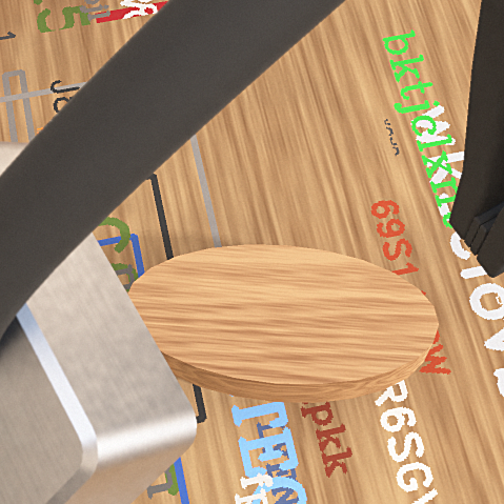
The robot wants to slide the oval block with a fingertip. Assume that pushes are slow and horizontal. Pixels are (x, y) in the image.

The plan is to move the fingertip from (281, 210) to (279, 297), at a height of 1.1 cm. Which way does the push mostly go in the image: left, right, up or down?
down

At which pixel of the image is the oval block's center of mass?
(280, 323)

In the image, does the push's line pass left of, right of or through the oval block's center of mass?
Through it

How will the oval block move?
It slides along with almost no turn.
